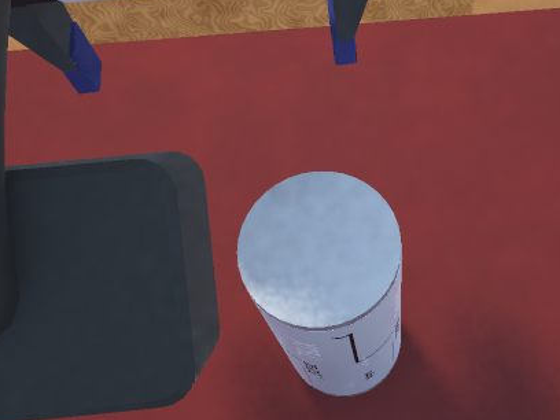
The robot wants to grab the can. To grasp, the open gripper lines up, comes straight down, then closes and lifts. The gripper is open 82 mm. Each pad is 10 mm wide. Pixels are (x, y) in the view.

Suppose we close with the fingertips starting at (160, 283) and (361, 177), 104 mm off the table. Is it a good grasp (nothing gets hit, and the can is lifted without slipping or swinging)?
No
